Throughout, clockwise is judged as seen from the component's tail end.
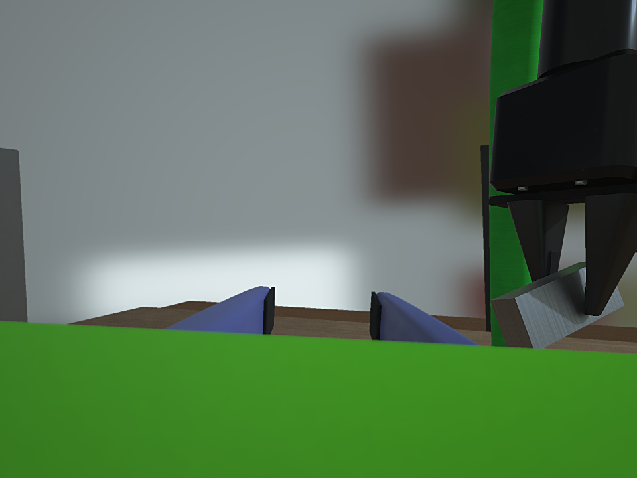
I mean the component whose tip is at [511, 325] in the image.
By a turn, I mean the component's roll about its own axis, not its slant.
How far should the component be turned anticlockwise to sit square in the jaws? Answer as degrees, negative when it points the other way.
13
